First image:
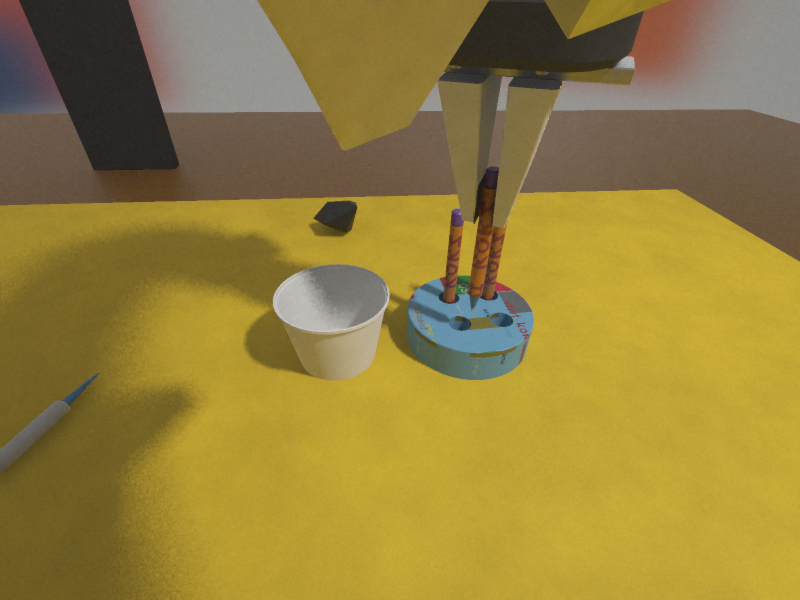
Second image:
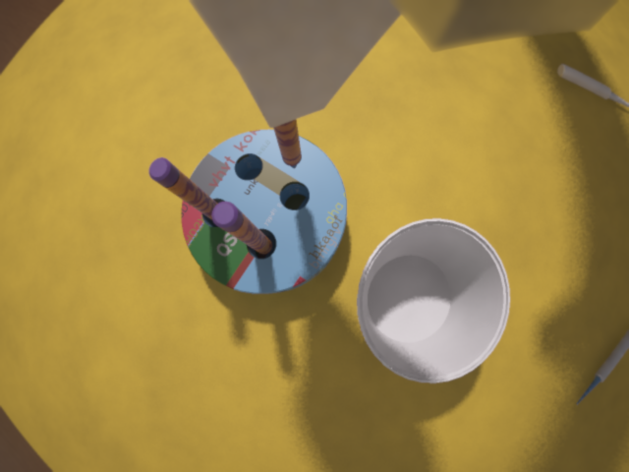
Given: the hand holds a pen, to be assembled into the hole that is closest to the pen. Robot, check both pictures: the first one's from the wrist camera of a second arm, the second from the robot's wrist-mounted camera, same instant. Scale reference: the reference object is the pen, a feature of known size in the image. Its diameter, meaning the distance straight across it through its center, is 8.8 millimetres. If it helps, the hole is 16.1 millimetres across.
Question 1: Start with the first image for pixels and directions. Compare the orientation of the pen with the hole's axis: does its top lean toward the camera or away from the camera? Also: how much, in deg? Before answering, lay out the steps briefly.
If it were straight, the pen would be seen about 53° from end-on
It's seen about 53° from end-on
Its top leans 53 - 53 = 0°
Answer: 0 degrees
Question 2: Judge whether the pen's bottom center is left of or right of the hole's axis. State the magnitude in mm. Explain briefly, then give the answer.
Bottom at (472, 311), hole at (459, 323)
Gap along the axis ≈ 16.3 mm
Pushed straight in, it lands at (469, 330)
Its miss has a component of 10.4 px right
Scale that way ≈ 1.46 px/mm
Offset = 10.4 / 1.46 = 7.1 mm
Answer: 7.1 mm right
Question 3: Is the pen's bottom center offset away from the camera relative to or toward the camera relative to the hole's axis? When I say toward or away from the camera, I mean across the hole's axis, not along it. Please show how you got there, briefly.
The first image: bottom at (472, 311), hole at (459, 323)
The second image: bottom at (294, 168), hole at (294, 195)
Let g be the gap along the axis, d the offset away from the first image's camera, and s the offset to the right in the first image
s ≈ 7.1 mm
In the first image it looks 8.7 mm out along the axis: 0.78 g + 0.63 d - 0.01 s = 8.7
In the second image it looks 3.5 mm across the axis (right is positive): -0.94 d - 0.34 s = 3.5
Solving: g = 16.3 mm, d = -6.3 mm
Answer: toward
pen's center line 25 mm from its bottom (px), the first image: (477, 280)
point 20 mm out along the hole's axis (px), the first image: (462, 300)
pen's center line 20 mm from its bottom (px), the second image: (291, 152)
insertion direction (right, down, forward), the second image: [0.03, 0.14, 0.99]
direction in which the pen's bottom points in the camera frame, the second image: [0.03, 0.14, 0.99]
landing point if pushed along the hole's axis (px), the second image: (296, 178)
